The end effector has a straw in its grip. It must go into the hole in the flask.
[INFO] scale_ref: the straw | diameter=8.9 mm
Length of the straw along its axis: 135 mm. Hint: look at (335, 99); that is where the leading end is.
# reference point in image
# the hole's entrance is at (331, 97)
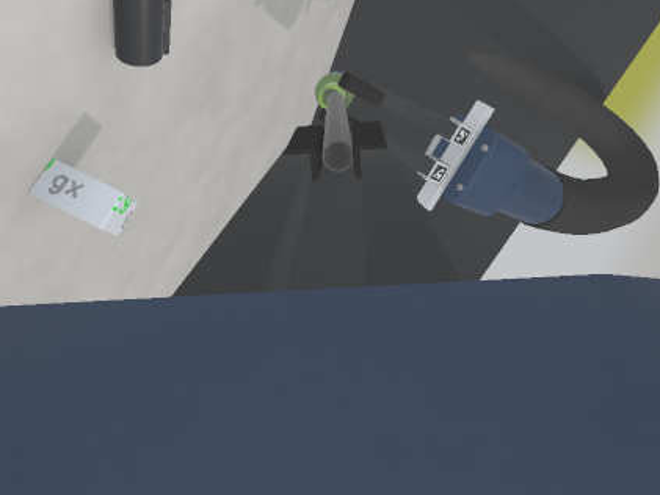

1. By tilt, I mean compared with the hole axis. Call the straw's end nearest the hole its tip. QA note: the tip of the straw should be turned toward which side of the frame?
Right

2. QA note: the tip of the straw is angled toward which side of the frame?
Left

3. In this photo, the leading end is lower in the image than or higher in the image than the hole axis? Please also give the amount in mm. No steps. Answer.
0 mm

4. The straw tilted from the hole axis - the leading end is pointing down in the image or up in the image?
up

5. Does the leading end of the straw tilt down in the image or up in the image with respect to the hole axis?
up

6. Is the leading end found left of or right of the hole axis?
right

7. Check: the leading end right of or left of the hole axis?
right

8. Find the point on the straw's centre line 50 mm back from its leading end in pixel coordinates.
(336, 112)

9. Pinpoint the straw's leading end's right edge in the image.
(343, 99)

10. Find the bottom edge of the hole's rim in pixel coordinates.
(331, 107)

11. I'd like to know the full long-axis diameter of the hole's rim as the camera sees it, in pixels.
19 px

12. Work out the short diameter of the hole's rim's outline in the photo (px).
18 px

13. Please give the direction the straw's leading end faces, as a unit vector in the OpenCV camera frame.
[-0.01, -0.16, 0.99]

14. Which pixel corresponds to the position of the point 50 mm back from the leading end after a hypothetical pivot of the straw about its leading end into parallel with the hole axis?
(330, 109)

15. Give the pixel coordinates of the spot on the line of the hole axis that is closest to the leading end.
(330, 99)

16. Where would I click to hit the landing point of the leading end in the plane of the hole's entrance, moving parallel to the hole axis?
(335, 97)

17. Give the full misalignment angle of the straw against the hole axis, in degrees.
3°
